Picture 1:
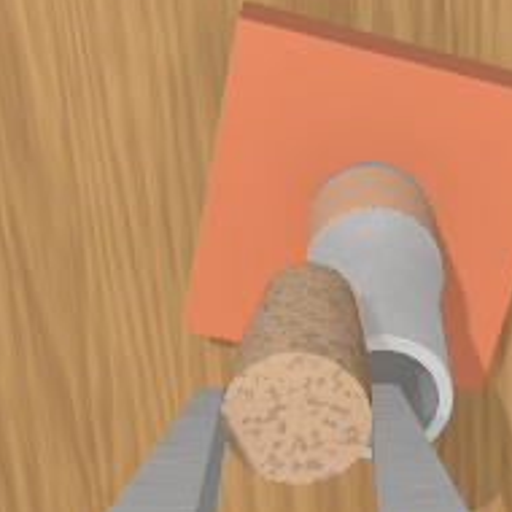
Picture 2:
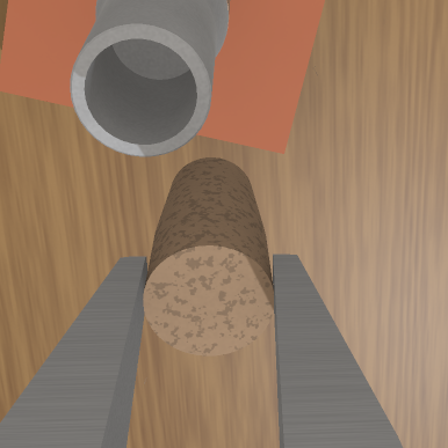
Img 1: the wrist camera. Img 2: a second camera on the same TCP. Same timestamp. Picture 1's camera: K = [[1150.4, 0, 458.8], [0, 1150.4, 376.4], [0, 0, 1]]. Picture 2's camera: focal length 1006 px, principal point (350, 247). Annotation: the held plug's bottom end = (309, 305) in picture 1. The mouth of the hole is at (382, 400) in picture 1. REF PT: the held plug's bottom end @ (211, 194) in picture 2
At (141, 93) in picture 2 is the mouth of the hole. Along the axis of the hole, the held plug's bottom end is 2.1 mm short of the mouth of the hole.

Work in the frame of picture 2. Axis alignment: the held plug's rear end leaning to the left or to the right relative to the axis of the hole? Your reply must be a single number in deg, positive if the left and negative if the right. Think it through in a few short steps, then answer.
Tip at (211, 194)
30 mm back along its center line: (210, 268)
If it were straight, that would be at (206, 264)
The difference has a component of 4.1 px to the right
At about 5.68 px/mm, that's 4.1 / 5.68 = 0.7 mm
Its rear end leans asin(0.7 / 30) = 1° that way, so its tip points to the left
Answer: -1
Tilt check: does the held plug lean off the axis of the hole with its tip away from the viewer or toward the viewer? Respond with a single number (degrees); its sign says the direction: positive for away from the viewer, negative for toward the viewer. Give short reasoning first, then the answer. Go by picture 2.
Tip at (211, 194)
30 mm back along its center line: (210, 268)
If it were straight, that would be at (206, 264)
The difference has a component of 3.1 px away from the viewer
At about 4.95 px/mm, that's 3.1 / 4.95 = 0.6 mm
Its rear end leans asin(0.6 / 30) = 1° that way, so its tip points toward the viewer
Answer: -1
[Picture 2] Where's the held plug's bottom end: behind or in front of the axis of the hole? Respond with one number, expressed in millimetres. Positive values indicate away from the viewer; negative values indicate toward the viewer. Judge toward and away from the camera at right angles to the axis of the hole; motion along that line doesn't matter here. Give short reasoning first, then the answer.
Picture 2: tip at (211, 194), hole at (141, 93)
Picture 1: tip at (309, 305), hole at (382, 400)
Let g be the gap along the axis, d the offset away from picture 2's camera, and s the offset to the right in picture 2
s ≈ 16.8 mm
In picture 2 it looks 15.6 mm out along the axis: 0.34 g + 0.93 d - 0.12 s = 15.6
In picture 1 it looks -17.7 mm out along the axis: 0.5 g - 0.84 d - 0.22 s = -17.7
Solving: g = 2.4 mm, d = 18.1 mm
Answer: 18.1
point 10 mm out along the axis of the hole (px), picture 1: (383, 428)
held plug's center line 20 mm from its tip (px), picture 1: (303, 355)
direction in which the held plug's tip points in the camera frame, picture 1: [-0.07, -0.46, 0.89]
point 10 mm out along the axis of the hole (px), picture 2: (136, 110)
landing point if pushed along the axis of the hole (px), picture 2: (212, 190)
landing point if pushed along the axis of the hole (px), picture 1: (309, 300)
